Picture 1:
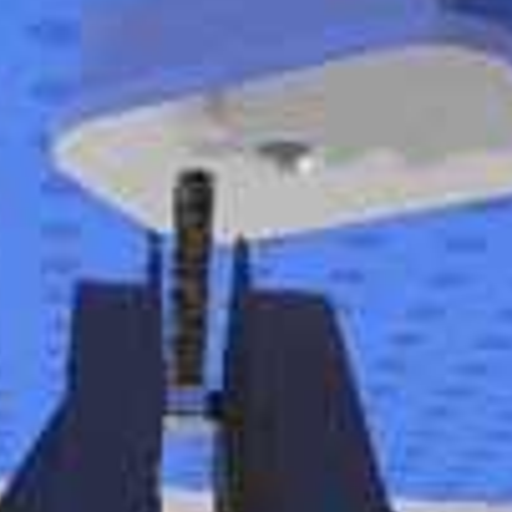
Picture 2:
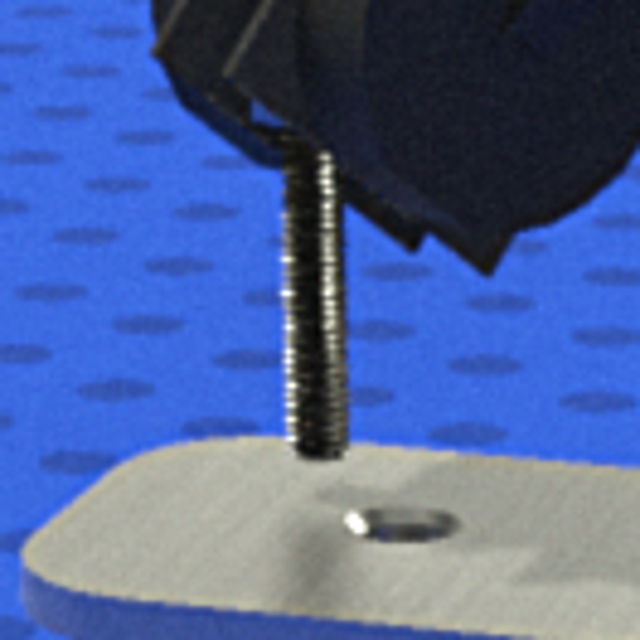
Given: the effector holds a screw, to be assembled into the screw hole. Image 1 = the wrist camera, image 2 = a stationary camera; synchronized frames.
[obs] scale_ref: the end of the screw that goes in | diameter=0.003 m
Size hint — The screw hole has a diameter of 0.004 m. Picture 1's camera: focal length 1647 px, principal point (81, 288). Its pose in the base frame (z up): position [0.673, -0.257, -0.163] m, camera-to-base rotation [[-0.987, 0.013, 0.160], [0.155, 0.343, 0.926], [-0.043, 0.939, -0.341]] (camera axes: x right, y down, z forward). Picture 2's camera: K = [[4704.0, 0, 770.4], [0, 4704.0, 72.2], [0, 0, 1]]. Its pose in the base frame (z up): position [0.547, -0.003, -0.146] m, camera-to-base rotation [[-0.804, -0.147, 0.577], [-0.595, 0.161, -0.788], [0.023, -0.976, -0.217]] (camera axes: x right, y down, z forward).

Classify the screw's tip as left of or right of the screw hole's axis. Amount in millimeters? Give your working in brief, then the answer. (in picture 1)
Leading end at (195, 174), screw hole at (286, 156)
Gap along the axis ≈ 1.7 mm
Pushed straight in, it lands at (195, 151)
Its miss has a component of 90.3 px left
Scale that way ≈ 14.66 px/mm
Offset = 90.3 / 14.66 = 6.2 mm
Answer: 6.2 mm left
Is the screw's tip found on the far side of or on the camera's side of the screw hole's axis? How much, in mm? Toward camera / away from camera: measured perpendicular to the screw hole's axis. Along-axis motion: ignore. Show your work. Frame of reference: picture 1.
Picture 1: leading end at (195, 174), screw hole at (286, 156)
Picture 2: leading end at (319, 454), screw hole at (403, 524)
Let g be the gap along the axis, d the offset away from picture 1's camera, and s the offset to the right in picture 1
s ≈ -6.2 mm
In picture 1 it looks 1.2 mm out along the axis: 0.91 g + 0.42 d + 0.01 s = 1.2
In picture 2 it looks -3.8 mm across the axis (right is positive): -0.7 d + 0.71 s = -3.8
Solving: g = 1.8 mm, d = -0.9 mm
Answer: 0.9 mm to the camera's side
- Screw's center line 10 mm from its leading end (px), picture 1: (188, 313)
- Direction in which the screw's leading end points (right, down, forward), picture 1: [0.07, -0.94, 0.33]
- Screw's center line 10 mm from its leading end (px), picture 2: (314, 237)
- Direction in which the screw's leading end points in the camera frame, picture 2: [0.00, 0.98, 0.21]
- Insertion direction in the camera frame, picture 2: [-0.02, 0.98, 0.22]
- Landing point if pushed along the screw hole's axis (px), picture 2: (319, 490)
